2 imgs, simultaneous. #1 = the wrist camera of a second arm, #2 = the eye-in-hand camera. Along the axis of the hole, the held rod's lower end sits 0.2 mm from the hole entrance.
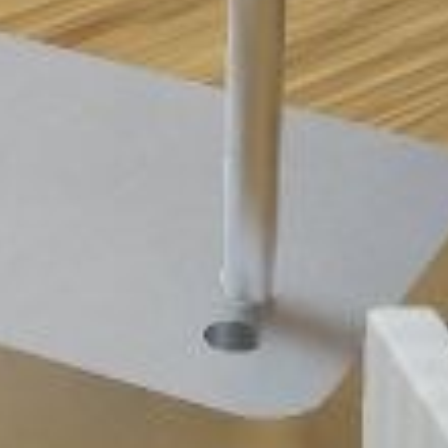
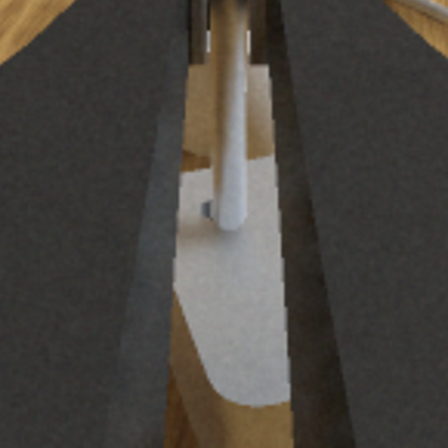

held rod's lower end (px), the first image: [250, 305]
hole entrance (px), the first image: [233, 337]
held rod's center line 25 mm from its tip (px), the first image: [256, 30]
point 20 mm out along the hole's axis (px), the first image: [245, 120]
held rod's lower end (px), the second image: [228, 227]
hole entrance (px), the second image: [215, 209]
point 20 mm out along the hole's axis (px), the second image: [208, 100]
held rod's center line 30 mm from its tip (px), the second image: [228, 54]
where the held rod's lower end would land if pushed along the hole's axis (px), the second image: [228, 228]
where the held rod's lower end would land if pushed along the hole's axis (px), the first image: [250, 306]
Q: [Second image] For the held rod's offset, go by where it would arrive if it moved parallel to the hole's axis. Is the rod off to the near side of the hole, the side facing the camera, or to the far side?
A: near
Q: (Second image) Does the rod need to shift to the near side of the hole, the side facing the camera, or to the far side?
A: far
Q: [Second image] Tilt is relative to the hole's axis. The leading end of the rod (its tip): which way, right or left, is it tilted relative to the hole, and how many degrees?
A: Left, 3°
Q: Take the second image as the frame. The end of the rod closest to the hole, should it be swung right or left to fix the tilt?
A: It should be swung right.
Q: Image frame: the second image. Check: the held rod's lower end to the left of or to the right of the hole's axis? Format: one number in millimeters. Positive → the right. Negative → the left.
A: 1.7
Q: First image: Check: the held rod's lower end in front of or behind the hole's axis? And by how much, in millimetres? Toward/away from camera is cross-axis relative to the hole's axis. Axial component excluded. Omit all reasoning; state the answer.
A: behind, 4.9 mm
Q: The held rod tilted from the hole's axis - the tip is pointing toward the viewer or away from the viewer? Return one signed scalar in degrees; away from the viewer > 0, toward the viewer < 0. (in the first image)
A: -2
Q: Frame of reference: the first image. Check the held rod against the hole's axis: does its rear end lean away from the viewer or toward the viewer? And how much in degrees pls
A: away, 2°
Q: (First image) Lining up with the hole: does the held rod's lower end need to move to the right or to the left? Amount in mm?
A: left, 1.3 mm
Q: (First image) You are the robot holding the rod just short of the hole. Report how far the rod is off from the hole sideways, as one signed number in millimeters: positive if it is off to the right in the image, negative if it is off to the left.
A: +1.3 mm
